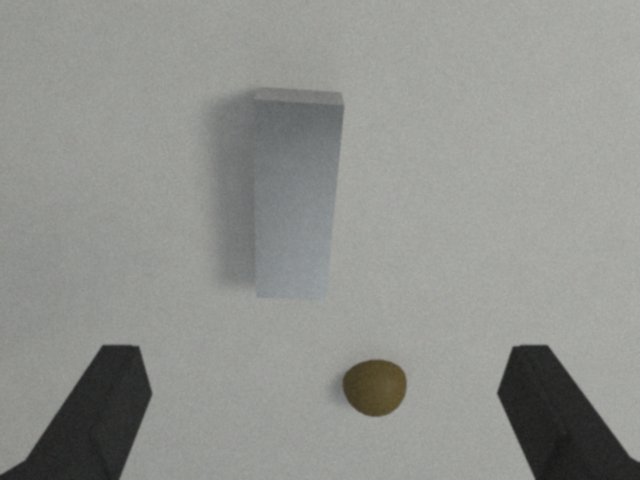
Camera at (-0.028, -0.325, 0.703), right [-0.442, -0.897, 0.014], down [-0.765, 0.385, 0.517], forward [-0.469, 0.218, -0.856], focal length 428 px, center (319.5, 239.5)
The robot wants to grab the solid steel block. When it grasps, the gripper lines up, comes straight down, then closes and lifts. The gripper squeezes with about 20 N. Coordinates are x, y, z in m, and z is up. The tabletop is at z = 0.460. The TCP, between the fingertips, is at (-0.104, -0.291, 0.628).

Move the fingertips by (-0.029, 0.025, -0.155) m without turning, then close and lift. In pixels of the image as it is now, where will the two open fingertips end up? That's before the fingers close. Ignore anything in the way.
(230, 213) and (377, 214)

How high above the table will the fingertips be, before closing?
0.013 m

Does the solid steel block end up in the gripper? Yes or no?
Yes
